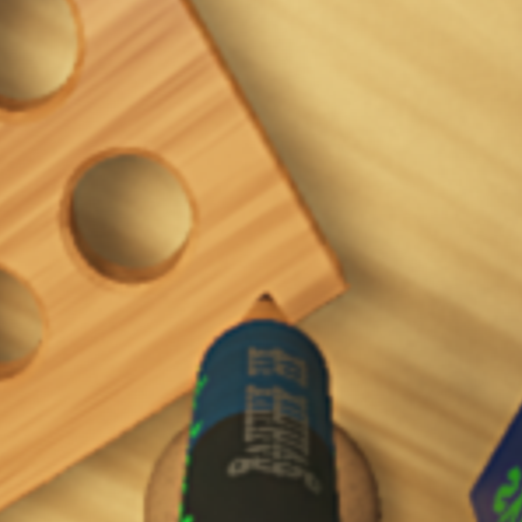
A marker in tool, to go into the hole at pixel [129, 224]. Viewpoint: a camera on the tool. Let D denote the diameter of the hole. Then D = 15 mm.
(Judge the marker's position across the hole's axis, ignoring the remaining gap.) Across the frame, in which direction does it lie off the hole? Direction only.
right

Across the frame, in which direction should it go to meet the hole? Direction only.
left

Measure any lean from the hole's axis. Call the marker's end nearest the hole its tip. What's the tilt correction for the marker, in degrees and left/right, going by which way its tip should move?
1.7° left

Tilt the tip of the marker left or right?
Left

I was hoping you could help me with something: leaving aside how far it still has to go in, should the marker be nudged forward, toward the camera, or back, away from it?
forward

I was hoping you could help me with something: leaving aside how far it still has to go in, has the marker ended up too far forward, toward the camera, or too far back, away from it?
back

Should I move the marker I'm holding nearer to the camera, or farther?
I should move it nearer.
